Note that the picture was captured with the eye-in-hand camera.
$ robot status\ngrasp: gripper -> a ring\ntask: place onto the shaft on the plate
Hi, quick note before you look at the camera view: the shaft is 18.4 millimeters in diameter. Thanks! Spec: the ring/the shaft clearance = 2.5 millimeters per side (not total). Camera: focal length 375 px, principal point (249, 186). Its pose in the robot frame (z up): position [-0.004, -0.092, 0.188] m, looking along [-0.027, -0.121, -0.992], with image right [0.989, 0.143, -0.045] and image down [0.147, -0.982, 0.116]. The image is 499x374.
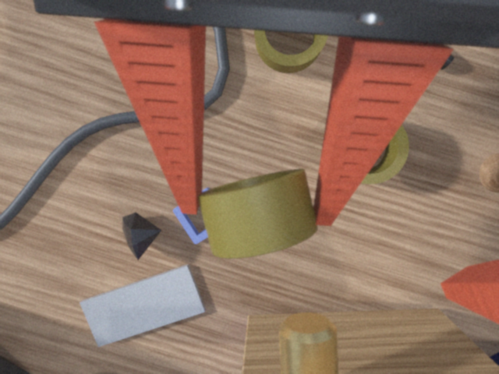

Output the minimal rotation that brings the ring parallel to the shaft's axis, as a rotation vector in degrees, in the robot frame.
[0, 0, -10]

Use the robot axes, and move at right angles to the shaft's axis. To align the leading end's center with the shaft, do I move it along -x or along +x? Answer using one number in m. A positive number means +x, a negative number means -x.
0.012

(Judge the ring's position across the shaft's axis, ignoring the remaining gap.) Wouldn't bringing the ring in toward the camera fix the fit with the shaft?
No

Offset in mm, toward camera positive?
4 mm

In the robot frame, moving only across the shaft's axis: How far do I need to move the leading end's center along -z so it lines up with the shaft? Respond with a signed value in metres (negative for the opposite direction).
0.004

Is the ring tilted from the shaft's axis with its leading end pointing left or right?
Right

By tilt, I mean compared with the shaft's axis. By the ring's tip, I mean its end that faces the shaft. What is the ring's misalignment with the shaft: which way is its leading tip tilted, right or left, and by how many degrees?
Right, 10 degrees

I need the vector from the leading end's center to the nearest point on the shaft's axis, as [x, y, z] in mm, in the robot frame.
[11.8, 2.4, -3.9]

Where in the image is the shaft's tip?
(307, 322)

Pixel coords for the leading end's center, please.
(264, 239)

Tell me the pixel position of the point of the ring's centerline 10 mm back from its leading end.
(256, 207)

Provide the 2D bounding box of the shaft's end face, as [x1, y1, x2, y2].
[284, 312, 330, 333]

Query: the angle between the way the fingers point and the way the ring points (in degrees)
29

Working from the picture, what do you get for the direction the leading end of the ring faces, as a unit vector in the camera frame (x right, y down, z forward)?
[0.23, 0.97, 0.10]

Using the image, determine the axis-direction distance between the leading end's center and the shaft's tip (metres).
0.029

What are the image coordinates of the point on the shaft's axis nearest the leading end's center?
(303, 234)

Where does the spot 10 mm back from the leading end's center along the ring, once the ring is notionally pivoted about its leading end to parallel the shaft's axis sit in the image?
(262, 206)

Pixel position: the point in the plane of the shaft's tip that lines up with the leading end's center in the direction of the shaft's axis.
(269, 329)
